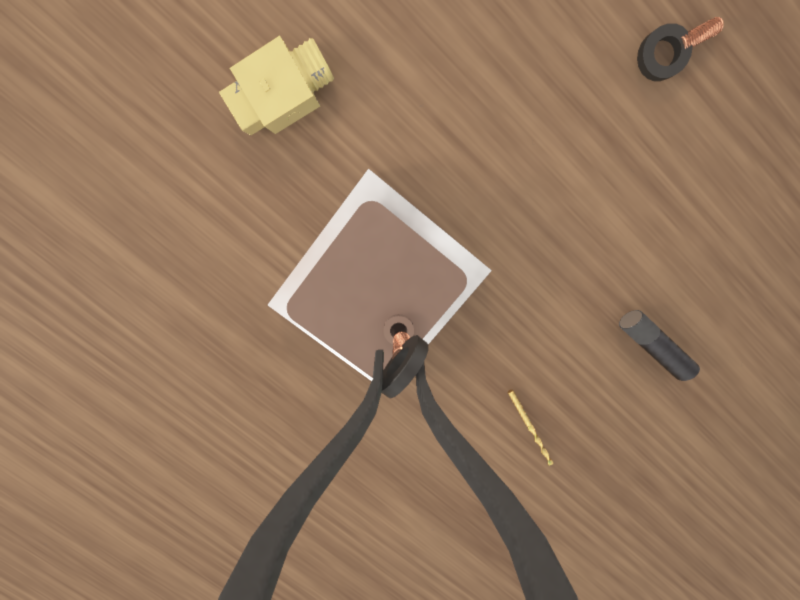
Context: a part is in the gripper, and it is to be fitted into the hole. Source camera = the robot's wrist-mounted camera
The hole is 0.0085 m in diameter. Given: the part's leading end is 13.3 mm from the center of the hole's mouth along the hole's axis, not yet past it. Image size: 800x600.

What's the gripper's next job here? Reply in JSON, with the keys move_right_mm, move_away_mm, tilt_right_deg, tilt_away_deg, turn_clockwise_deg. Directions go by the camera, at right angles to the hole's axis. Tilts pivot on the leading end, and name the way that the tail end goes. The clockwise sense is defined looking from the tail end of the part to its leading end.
{"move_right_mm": -1.5, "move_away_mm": 0.1, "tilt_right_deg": 0, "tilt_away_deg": 0, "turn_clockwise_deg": 0}
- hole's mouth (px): (398, 330)
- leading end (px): (402, 340)
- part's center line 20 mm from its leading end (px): (402, 357)
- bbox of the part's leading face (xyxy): [393, 331, 410, 348]
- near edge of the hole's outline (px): (398, 322)
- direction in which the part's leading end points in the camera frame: [0.00, -0.20, 0.98]
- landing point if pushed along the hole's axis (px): (401, 330)
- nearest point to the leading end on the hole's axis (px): (398, 340)
